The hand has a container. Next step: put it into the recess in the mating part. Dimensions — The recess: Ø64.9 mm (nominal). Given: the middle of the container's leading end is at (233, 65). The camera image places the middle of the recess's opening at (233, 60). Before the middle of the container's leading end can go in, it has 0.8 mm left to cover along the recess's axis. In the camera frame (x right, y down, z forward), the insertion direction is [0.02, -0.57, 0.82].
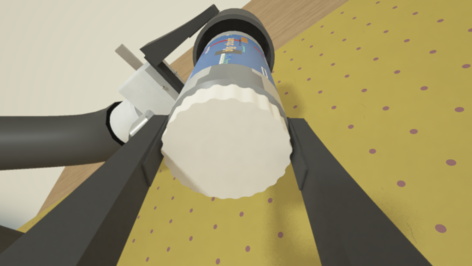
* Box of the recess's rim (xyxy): [196, 18, 270, 95]
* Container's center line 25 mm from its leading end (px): (232, 74)
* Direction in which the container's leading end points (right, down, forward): [0.01, -0.57, 0.82]
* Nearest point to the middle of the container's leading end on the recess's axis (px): (233, 60)
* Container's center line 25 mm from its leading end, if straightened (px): (232, 74)
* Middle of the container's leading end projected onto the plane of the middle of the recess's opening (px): (233, 64)
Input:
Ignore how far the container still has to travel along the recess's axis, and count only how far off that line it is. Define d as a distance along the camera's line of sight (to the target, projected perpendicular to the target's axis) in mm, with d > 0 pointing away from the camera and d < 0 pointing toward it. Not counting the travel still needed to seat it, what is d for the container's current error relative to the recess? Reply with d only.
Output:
4
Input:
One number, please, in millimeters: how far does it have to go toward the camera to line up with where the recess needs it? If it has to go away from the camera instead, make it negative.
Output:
+4 mm
